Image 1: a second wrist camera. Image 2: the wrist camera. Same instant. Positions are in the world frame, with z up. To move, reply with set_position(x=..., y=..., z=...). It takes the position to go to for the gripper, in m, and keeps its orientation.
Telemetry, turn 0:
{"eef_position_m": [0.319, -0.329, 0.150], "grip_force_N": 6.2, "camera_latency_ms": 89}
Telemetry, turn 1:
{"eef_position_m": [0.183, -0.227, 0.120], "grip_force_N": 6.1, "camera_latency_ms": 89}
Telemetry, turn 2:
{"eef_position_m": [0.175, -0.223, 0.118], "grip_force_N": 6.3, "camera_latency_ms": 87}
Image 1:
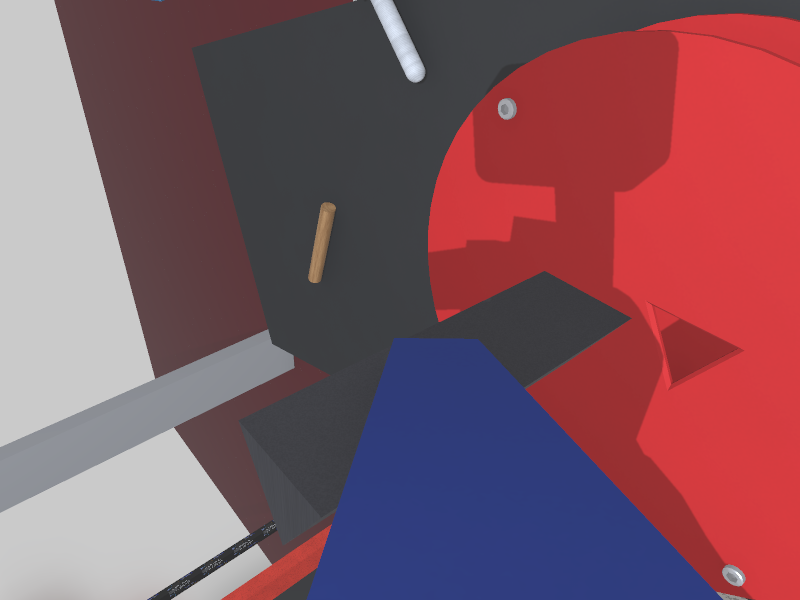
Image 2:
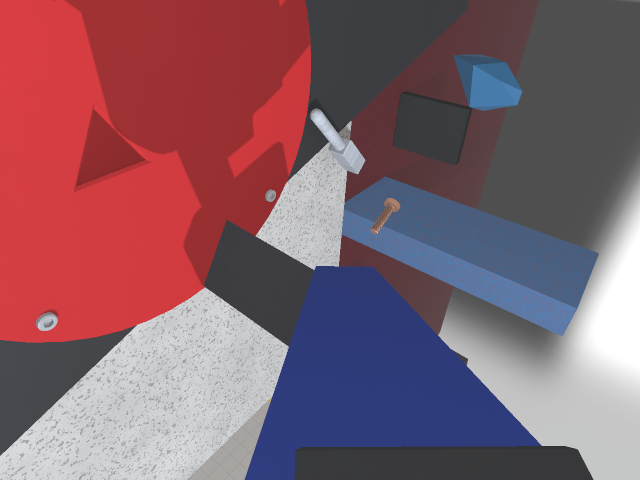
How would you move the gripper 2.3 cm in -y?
set_position(x=0.175, y=-0.246, z=0.118)
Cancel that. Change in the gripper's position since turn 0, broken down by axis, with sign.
[-0.144, 0.106, -0.032]
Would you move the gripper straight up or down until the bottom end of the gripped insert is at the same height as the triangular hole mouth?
set_position(x=0.175, y=-0.223, z=0.077)
